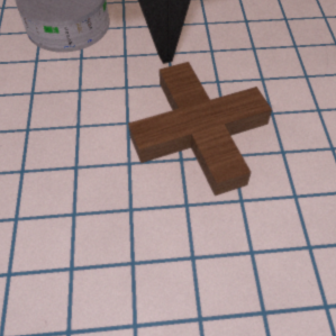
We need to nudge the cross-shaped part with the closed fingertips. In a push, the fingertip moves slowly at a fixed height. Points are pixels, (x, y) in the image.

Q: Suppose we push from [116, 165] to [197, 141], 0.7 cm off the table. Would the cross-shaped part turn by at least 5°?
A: Yes
